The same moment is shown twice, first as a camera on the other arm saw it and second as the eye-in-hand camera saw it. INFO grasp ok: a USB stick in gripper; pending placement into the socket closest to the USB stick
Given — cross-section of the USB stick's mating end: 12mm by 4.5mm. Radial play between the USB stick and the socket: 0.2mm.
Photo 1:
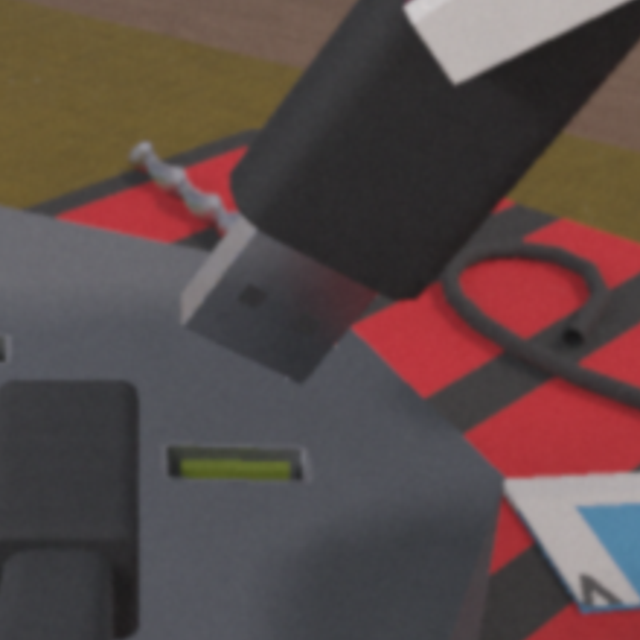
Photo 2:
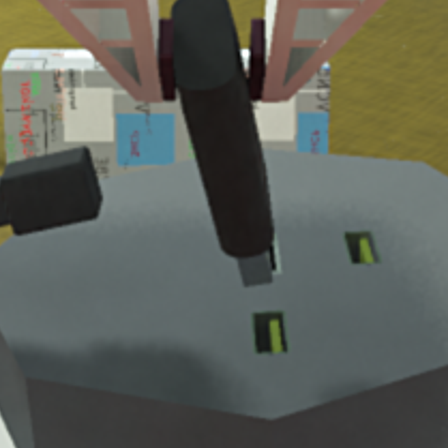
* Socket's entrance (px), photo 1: [236, 463]
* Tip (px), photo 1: [240, 341]
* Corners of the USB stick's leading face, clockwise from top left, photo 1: [179, 294], [298, 354], [302, 387], [179, 327]
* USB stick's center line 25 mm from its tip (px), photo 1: [418, 119]
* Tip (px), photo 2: [254, 253]
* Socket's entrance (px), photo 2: [269, 332]
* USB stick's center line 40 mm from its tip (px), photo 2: [212, 80]
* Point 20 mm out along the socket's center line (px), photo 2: [263, 216]
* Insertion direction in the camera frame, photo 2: [0.07, 0.94, 0.33]
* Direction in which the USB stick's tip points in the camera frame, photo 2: [0.16, 0.66, 0.73]
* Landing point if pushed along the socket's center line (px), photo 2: [259, 330]
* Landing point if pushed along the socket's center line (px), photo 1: [230, 474]
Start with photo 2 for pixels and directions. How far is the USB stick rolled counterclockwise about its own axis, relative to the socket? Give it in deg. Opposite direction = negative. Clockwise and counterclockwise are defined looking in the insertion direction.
0
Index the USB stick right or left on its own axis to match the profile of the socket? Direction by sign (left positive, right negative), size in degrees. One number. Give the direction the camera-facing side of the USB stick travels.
0
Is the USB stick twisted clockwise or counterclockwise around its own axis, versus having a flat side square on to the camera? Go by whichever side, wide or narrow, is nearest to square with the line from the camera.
Clockwise
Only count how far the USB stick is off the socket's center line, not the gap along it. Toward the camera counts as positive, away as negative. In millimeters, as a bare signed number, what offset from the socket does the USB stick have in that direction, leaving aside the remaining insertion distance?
-1
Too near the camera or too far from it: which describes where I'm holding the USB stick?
Too far from it.
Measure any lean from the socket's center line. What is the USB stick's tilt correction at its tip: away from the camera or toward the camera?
The tip needs 29° toward the camera.
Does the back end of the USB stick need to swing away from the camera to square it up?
Yes
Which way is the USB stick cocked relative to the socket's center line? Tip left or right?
Right
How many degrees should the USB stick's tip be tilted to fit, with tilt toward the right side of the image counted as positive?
-6°
